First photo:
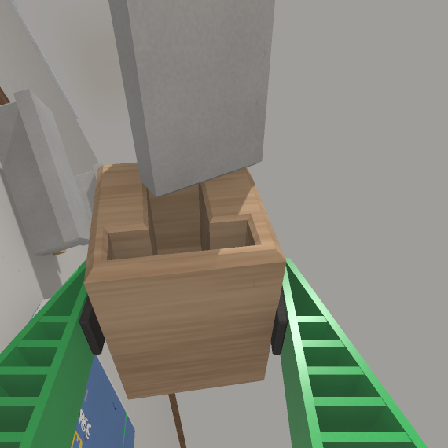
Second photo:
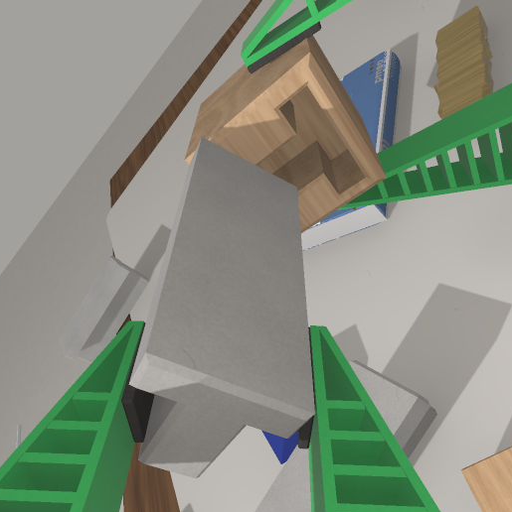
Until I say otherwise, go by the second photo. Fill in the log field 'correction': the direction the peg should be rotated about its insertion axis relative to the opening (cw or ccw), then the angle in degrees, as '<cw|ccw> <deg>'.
cw 24
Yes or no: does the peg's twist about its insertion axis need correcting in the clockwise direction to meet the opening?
Yes
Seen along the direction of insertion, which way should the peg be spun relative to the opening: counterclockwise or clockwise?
It should be spun clockwise.
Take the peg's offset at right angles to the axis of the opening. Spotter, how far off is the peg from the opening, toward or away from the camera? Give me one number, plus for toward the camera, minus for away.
-11.1 mm
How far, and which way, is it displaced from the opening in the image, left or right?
19.4 mm left
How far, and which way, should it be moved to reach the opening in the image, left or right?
19.4 mm right
